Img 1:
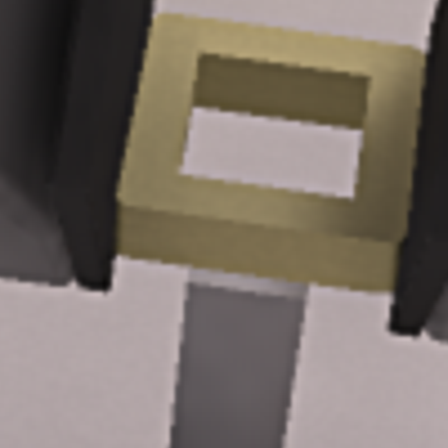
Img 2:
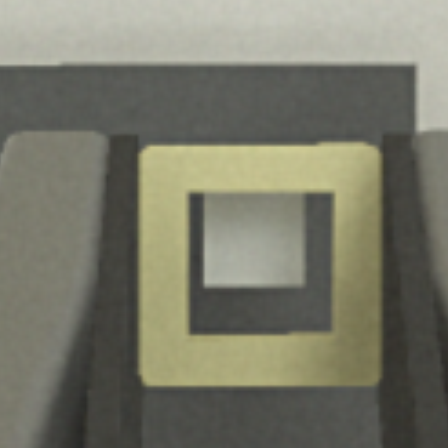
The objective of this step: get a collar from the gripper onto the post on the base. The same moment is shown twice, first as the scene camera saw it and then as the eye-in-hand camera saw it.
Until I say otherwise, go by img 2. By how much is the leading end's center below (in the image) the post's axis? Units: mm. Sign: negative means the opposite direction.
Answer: 2

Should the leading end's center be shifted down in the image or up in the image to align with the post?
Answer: Up

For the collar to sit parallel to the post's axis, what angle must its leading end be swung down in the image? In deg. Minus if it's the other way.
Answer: 0

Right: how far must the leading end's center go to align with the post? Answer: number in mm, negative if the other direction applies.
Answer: 0

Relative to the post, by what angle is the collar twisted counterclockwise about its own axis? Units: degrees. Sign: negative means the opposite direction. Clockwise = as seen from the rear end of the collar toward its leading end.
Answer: 0

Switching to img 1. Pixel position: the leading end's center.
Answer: [268, 178]

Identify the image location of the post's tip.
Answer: [253, 247]

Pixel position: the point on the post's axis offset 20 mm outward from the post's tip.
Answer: [280, 44]

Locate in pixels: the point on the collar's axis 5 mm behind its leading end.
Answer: [274, 127]

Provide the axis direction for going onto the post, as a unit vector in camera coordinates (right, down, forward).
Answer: [-0.05, 0.64, 0.76]

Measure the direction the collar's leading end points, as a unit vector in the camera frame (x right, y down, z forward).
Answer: [-0.05, 0.64, 0.76]

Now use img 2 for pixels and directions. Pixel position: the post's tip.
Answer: [254, 236]

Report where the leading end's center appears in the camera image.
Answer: [259, 261]

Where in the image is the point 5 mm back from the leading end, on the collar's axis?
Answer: [260, 265]

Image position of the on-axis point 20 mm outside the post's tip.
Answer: [256, 251]

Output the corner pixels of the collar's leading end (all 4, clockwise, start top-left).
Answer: [142, 145], [375, 144], [376, 377], [144, 378]

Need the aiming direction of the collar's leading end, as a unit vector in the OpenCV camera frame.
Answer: [0.00, 0.00, 1.00]

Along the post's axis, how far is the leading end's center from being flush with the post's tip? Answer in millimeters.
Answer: 9 mm

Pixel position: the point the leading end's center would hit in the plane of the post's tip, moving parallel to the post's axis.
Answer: [258, 254]

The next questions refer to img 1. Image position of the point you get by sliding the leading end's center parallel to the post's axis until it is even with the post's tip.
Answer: [256, 263]

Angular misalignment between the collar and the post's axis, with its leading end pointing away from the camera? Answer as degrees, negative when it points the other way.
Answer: 0
